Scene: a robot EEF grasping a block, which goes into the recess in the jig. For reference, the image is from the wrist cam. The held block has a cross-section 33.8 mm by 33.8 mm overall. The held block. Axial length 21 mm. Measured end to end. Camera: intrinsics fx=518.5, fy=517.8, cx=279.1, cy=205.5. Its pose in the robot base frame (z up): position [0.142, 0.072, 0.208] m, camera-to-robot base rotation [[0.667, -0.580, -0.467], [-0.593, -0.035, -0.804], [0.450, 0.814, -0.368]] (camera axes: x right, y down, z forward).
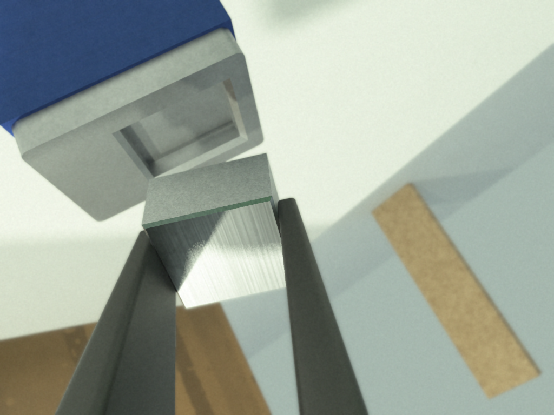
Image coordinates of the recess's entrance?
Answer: (187, 137)
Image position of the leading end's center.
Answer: (224, 209)
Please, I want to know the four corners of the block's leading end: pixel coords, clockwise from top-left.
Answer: (153, 179), (264, 153), (287, 235), (189, 257)
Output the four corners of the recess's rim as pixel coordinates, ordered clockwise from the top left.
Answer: (120, 134), (225, 84), (242, 140), (156, 182)
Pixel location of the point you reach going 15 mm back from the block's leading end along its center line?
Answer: (224, 243)
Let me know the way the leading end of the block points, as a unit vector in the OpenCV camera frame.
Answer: [-0.09, -0.63, 0.77]
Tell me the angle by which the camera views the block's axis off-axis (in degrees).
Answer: 39
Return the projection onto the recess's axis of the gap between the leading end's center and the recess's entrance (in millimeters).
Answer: 32
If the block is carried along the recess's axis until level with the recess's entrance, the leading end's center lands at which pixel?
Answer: (183, 129)
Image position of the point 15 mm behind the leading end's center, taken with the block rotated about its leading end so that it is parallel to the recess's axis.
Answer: (245, 251)
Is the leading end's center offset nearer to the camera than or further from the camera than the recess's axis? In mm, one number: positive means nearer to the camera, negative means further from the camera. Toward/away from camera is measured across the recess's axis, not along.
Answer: 5
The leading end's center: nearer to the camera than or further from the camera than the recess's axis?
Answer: Nearer
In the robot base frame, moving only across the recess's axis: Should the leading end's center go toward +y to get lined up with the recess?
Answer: No
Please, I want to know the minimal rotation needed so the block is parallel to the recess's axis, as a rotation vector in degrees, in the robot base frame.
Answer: [33, -3, 0]
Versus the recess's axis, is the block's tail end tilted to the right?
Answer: No
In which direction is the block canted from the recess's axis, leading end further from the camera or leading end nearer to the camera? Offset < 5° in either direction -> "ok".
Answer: Further
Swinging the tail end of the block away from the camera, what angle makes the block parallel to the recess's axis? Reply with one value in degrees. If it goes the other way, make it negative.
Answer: 29
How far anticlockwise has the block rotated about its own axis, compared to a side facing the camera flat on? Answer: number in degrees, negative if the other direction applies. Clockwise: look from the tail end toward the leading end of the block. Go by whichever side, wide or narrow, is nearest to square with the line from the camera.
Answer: 15
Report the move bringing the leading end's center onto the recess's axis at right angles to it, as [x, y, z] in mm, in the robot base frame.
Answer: [-3.3, -4.4, 0.0]
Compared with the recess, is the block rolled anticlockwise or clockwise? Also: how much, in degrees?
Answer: 1° clockwise
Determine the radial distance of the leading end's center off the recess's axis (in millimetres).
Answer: 5
